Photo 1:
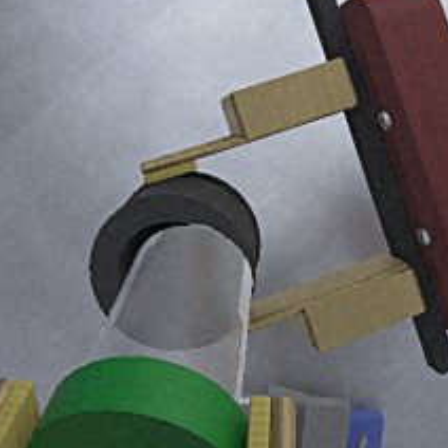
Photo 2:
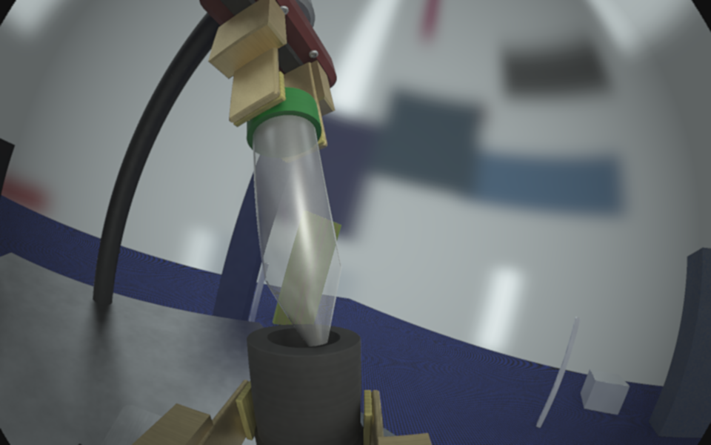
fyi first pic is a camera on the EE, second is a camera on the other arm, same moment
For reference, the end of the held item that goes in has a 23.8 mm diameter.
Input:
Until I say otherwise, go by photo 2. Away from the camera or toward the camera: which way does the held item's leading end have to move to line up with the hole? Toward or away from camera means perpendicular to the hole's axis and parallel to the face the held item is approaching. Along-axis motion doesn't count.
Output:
Away

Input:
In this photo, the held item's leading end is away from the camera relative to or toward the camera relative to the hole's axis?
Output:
Toward

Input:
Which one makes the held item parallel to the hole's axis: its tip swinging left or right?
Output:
Left

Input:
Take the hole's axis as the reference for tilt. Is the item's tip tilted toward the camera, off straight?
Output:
Yes.

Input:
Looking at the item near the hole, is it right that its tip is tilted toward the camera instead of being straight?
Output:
Yes
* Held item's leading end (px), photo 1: (203, 237)
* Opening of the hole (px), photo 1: (171, 274)
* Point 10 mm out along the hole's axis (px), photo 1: (166, 284)
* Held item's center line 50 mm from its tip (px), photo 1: (171, 355)
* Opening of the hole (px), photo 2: (303, 336)
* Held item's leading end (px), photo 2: (317, 343)
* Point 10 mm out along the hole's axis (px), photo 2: (303, 308)
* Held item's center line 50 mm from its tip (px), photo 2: (290, 188)
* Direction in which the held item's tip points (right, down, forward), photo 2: [0.21, 0.94, -0.26]
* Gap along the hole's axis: 1 mm
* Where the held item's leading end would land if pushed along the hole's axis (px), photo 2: (317, 346)
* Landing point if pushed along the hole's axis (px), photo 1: (203, 236)

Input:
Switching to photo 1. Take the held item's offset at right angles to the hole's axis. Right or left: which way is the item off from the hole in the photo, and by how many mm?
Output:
Right, 8 mm

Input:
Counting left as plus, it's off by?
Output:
-8 mm
